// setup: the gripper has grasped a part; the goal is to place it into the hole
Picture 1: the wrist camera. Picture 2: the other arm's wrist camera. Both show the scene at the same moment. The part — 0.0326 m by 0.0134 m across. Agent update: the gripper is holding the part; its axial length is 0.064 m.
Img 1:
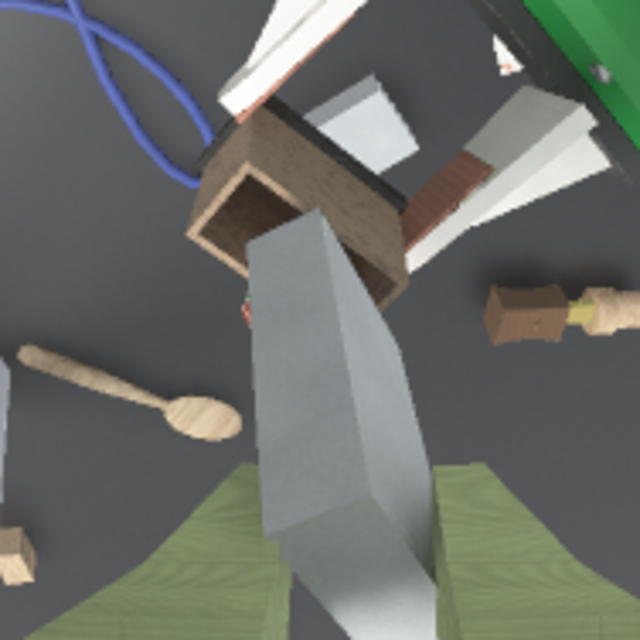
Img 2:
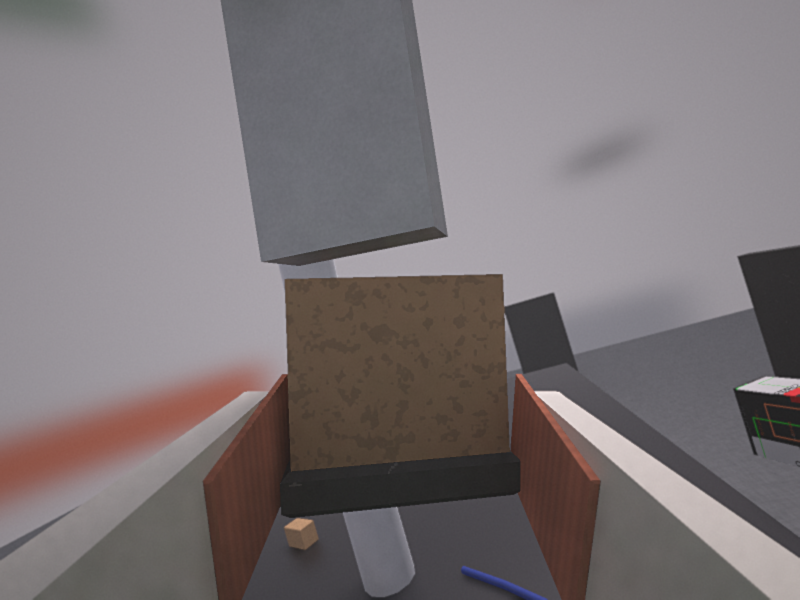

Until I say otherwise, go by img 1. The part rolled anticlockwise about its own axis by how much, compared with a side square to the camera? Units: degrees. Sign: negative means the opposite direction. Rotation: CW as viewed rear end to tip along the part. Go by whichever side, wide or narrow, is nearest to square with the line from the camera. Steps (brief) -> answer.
Across its tip, its midline runs from (291, 312) to (360, 280)
Square to the camera, that would run from (287, 303) to (364, 290)
So it's rolled about 18° anticlockwise
=> 18

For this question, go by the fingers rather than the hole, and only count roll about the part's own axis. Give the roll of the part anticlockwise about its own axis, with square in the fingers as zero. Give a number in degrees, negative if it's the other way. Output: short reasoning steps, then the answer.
Across its tip, its midline runs from (291, 312) to (360, 280)
Square in the fingers, that would run from (287, 299) to (364, 294)
So it's rolled about 25° anticlockwise
=> 25

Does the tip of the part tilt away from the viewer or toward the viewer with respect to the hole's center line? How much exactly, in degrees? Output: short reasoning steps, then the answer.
Tip at (325, 296)
50 mm back along its center line: (361, 507)
If it were straight, that would be at (327, 489)
The difference has a component of 19.9 px away from the viewer
At about 5.65 px/mm, that's 19.9 / 5.65 = 3.5 mm
Its rear end leans asin(3.5 / 50) = 4° that way, so its tip points toward the viewer
=> Toward, 4°

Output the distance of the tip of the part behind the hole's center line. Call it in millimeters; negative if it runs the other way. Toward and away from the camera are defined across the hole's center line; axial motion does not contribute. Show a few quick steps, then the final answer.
Img 1: tip at (325, 296), hole at (299, 258)
Img 2: tip at (356, 249), hole at (391, 280)
Let g be the gap along the axis, d the offset away from img 1's camera, and s the offset to the right in img 1
s ≈ 4.9 mm
In img 1 it looks 6.3 mm out along the axis: 0.47 g + 0.88 d - 0.03 s = 6.3
In img 2 it looks 6.2 mm out along the axis: 1.0 g - 0.06 d + 0.06 s = 6.2
Solving: g = 6.1 mm, d = 4.0 mm
=> 4.0

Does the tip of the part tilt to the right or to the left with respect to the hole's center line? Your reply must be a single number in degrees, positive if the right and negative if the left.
-5

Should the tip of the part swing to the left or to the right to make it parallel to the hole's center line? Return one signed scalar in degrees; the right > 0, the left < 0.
5

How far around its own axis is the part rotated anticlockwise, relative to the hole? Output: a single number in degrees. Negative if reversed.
-24

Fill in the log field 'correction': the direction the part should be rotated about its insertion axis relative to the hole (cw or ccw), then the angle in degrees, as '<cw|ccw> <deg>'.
ccw 24

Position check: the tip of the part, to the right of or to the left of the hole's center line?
Right

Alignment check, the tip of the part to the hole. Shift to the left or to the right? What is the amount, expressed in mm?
Left, 4.9 mm
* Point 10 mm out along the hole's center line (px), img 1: (297, 286)
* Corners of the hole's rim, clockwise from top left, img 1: (248, 172), (398, 283), (345, 338), (196, 233)
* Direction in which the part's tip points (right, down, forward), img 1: [-0.12, -0.57, 0.81]
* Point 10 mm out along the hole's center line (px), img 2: (389, 228)
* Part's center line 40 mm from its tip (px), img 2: (324, 37)
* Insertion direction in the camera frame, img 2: [0.04, 1.00, -0.01]
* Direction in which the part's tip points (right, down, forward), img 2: [0.15, 0.99, 0.01]
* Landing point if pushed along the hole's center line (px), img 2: (358, 281)
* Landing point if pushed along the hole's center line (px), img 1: (325, 279)

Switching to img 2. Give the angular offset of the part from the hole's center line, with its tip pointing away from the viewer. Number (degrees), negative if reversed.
1
